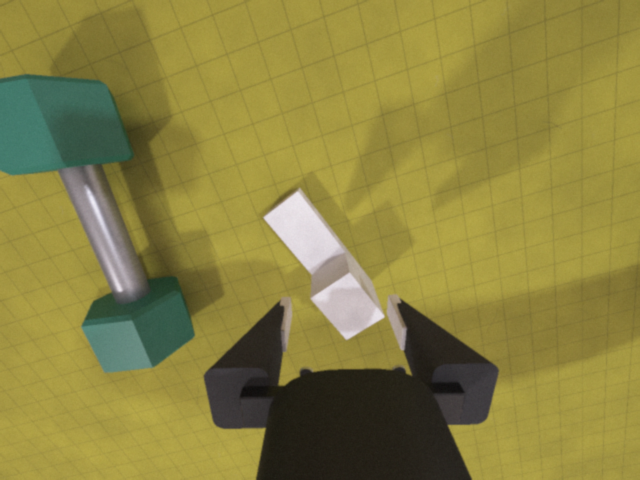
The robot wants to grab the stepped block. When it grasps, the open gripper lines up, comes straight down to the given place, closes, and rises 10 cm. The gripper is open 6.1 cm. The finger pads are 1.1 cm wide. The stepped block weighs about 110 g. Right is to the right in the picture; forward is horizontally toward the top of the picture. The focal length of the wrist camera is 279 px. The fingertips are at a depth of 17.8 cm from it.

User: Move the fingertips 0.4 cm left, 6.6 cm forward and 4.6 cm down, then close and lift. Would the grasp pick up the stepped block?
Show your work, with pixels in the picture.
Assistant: Open fingertips: [289, 191] and [375, 189]
Their height above the table: 2.7 cm
Way in: clear.
Between the pads: nothing. They close 0.9 cm short of it.
Answer: No

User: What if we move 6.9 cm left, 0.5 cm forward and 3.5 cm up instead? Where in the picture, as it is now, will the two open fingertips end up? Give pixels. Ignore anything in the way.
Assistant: [150, 337] and [269, 334]

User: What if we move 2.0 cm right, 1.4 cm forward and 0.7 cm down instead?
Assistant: [323, 281] and [418, 279]

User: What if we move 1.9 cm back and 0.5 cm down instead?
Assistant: [293, 326] and [383, 324]

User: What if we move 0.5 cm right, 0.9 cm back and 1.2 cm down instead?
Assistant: [301, 307] and [390, 306]
